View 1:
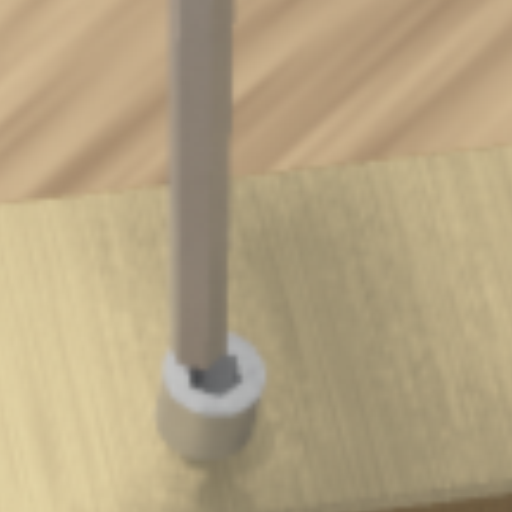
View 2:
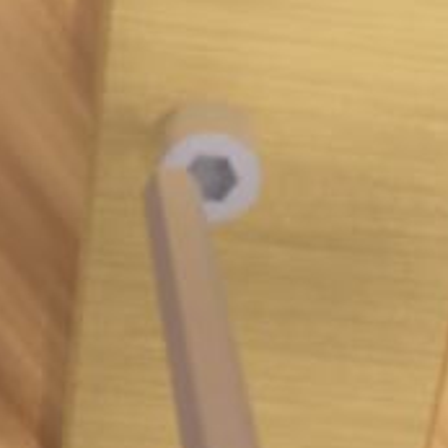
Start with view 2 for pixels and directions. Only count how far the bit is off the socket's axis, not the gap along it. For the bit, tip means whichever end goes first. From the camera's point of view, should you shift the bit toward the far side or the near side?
The far side
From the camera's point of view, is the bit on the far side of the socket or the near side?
The near side
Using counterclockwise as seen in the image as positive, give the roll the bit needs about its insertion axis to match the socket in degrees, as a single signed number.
-6.2
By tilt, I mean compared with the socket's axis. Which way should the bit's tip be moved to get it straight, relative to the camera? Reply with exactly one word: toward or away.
toward
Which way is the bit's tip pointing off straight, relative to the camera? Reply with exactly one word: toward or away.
away
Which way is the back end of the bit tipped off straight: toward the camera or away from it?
The back end is tipped toward the camera.
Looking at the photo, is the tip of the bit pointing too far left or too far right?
It's pointing too far left.
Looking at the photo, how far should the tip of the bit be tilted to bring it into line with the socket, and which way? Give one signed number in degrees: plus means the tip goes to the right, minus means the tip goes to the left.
6.1°
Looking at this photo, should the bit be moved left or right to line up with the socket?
It should be moved right.
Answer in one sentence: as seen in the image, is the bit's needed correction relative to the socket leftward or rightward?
Its needed correction is rightward.
